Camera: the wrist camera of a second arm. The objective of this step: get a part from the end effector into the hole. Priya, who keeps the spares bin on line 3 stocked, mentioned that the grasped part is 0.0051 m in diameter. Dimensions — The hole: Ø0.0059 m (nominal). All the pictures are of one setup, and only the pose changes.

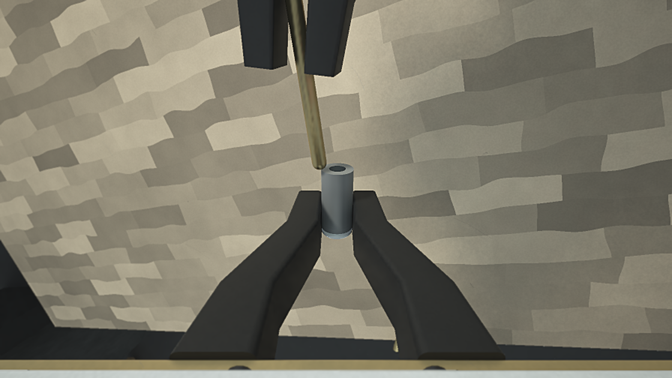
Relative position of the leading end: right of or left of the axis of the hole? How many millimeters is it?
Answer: Left, 5.9 mm
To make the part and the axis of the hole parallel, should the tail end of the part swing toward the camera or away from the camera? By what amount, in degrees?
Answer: Toward, 2°
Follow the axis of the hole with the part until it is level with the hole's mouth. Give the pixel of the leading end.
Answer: (320, 170)

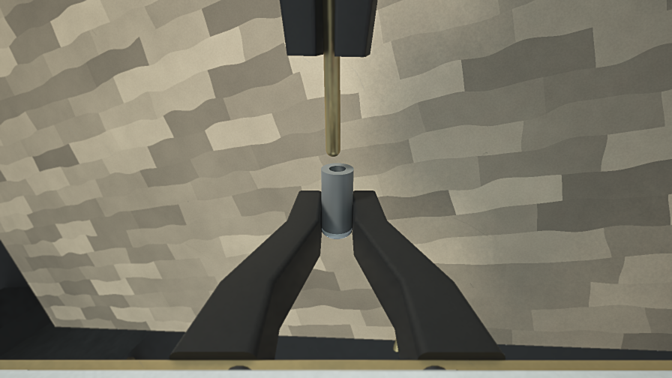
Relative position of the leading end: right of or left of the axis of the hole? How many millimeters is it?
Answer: Left, 1.5 mm
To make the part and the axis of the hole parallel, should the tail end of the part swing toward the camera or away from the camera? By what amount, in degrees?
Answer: 0°
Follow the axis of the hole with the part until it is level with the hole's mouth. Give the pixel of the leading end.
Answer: (333, 168)

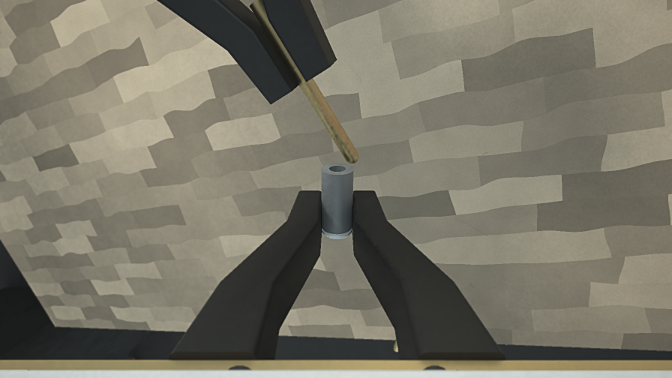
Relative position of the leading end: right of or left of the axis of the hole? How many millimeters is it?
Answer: Right, 6.4 mm
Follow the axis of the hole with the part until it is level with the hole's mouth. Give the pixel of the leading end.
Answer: (355, 165)

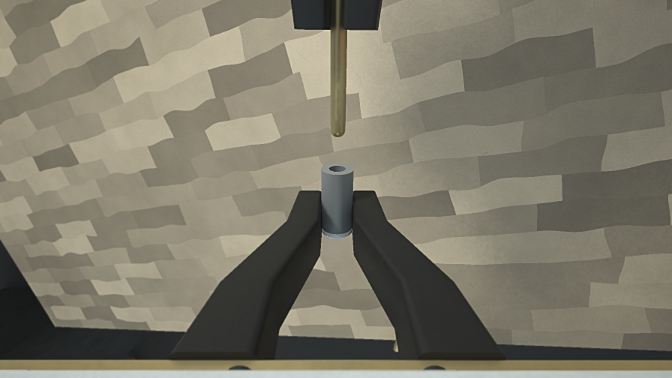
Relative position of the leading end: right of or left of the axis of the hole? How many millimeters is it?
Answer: 0.0 mm
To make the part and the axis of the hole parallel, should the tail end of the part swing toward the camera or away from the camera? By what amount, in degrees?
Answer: 0°
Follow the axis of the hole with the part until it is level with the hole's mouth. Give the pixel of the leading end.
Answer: (337, 168)

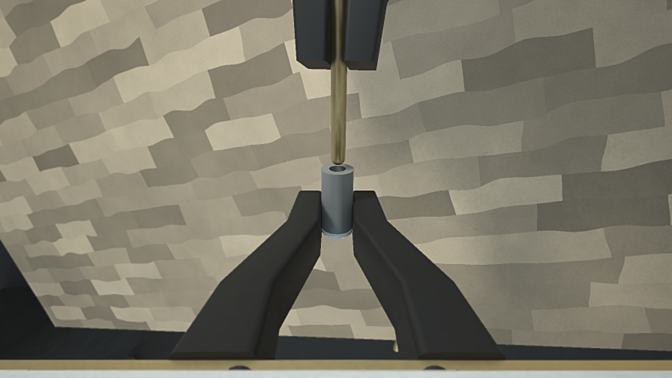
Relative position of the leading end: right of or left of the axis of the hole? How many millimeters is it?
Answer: Right, 0.2 mm
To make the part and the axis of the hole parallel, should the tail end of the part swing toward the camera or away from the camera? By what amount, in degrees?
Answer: 0°
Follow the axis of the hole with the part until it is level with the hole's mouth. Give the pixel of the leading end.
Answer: (337, 168)
